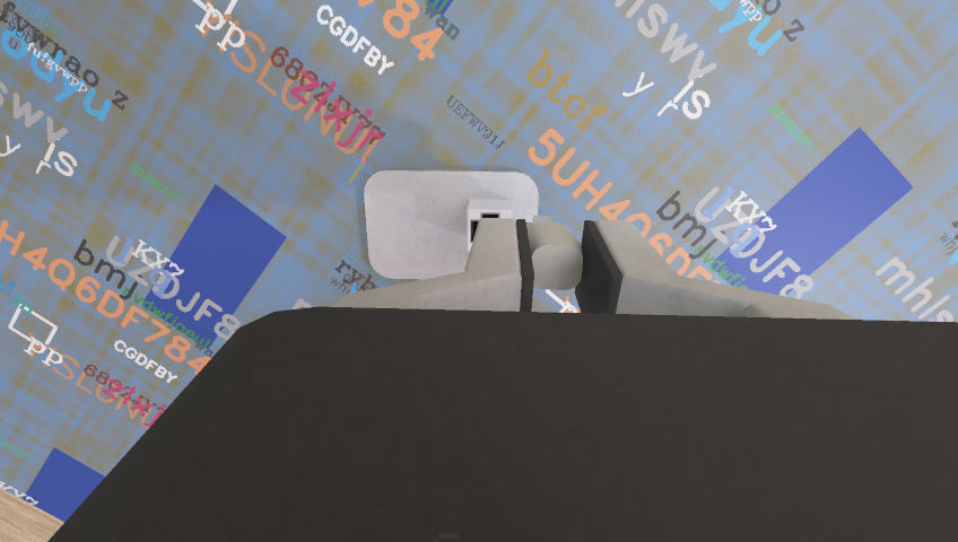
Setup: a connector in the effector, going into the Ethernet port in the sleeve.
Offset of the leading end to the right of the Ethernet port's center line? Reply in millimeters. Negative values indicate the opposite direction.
15
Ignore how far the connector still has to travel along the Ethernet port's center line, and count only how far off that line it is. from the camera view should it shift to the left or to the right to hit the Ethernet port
to the left
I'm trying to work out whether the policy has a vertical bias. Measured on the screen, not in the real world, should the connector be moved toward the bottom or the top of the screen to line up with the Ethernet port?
Bottom
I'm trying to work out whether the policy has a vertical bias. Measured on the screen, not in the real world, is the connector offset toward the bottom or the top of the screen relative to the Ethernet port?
Top
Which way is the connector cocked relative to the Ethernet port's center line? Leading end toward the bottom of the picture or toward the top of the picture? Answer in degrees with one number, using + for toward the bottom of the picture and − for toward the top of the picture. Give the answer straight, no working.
0
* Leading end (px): (540, 233)
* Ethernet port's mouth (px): (489, 231)
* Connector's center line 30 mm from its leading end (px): (553, 261)
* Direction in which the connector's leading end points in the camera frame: [0.04, -0.31, 0.95]
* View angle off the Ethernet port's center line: 13°
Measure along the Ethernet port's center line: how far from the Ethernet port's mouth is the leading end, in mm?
Can't tell exactly when looking along the axis: roughly 1 to 16 mm. A look from the side would help.
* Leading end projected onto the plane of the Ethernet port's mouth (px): (538, 229)
